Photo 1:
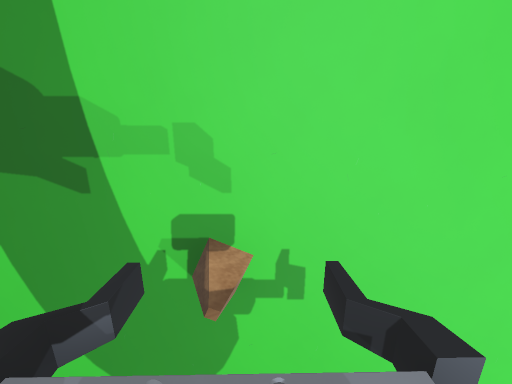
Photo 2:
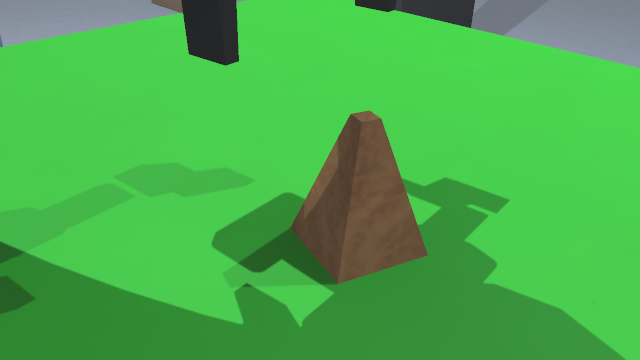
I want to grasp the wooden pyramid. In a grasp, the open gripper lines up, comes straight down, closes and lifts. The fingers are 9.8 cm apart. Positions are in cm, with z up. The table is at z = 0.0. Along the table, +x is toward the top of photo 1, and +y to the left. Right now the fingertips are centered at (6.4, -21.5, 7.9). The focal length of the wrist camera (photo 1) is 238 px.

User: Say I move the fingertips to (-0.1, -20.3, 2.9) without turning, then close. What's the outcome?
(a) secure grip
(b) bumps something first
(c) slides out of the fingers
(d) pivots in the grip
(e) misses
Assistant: c

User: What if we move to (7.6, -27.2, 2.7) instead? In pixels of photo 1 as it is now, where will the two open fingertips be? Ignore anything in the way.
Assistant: (250, 220) and (381, 219)

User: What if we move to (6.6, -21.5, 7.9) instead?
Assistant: (141, 275) and (324, 273)

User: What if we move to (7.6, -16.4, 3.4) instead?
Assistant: (96, 224) and (235, 223)
